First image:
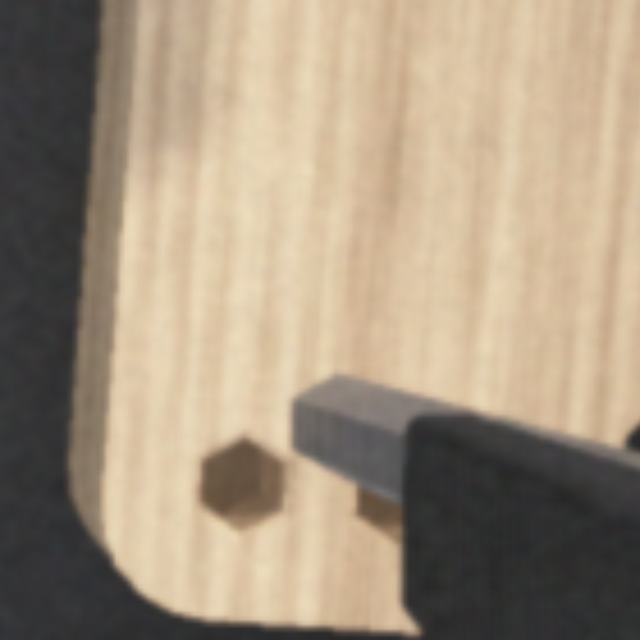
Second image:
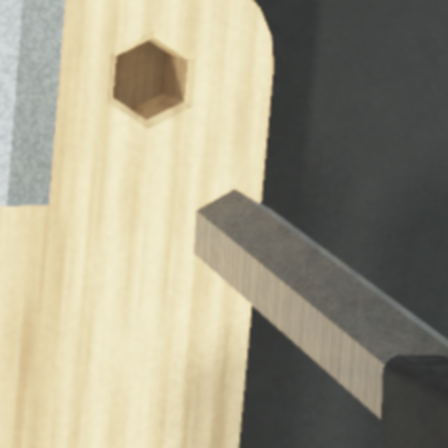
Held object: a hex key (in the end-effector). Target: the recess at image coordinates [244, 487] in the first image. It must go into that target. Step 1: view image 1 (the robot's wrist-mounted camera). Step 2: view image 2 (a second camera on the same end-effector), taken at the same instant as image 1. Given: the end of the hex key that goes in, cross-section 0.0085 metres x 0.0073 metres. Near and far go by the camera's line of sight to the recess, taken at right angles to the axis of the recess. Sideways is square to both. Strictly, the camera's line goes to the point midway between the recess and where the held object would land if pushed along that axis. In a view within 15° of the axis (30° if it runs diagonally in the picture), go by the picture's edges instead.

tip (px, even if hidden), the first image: (335, 423)
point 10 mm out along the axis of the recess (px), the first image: (269, 508)
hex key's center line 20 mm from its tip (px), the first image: (397, 445)
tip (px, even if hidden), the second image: (230, 230)
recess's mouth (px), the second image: (152, 79)
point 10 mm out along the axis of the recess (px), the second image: (175, 88)
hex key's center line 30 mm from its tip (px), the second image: (342, 320)
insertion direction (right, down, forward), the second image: [-0.03, -0.12, 0.99]
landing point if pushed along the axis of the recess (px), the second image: (150, 184)
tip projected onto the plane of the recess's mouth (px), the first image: (245, 365)
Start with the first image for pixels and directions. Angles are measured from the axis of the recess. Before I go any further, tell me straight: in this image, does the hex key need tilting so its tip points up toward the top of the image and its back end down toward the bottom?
Yes
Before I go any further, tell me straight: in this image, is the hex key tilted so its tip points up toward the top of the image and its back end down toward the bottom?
No
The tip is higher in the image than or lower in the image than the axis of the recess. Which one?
higher
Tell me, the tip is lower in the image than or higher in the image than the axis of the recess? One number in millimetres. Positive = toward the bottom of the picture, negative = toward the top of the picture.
-11.6
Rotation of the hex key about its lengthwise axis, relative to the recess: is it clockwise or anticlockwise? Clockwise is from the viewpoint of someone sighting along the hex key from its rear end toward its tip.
anticlockwise
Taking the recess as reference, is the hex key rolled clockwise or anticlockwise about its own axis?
anticlockwise
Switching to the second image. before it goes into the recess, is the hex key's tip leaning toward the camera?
yes
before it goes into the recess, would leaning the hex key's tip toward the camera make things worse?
yes
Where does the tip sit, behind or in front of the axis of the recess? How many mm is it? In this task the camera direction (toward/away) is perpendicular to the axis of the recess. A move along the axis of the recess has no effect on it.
behind, 5.0 mm
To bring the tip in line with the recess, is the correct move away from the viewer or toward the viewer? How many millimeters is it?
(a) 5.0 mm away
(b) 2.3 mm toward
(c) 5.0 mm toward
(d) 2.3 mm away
c
